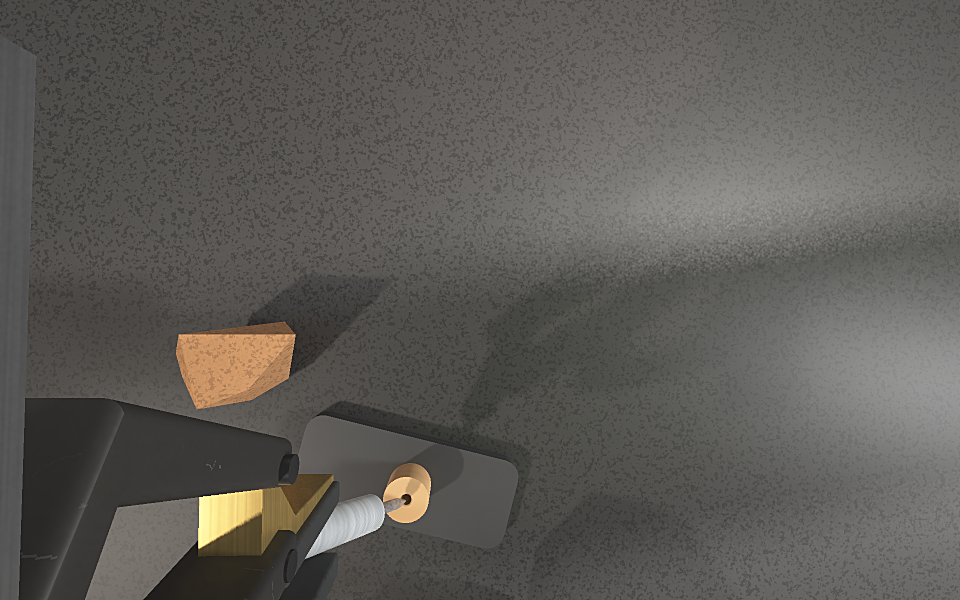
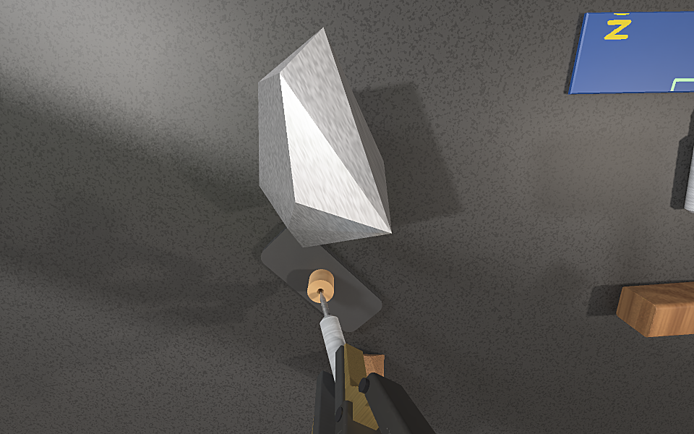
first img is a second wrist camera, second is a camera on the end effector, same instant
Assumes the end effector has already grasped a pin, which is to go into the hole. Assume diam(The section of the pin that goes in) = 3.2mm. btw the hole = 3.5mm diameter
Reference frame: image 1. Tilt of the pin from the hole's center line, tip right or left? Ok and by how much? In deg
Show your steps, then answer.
Tip at (405, 500)
30 mm back along its center line: (340, 522)
If it were straight, that would be at (391, 555)
The difference has a component of 58.1 px left
At about 3.97 px/mm, that's 58.1 / 3.97 = 14.6 mm
Its back end leans asin(14.6 / 30) = 29° that way, so its tip points right
Answer: Right, 29 degrees
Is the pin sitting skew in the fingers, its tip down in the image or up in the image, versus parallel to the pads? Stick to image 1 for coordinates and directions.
Down
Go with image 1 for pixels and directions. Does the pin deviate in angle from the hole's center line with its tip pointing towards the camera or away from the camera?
Away
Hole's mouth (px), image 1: (405, 499)
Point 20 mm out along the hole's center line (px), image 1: (397, 533)
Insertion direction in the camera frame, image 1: [-0.04, 0.02, 1.00]
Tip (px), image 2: (320, 291)
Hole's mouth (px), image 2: (320, 291)
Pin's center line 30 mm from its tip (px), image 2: (335, 344)
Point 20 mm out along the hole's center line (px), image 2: (318, 314)
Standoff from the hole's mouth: 0.3 mm
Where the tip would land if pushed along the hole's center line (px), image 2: (320, 291)
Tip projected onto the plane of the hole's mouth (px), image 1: (405, 500)
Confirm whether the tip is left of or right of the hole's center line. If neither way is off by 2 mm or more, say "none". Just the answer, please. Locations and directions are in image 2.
none
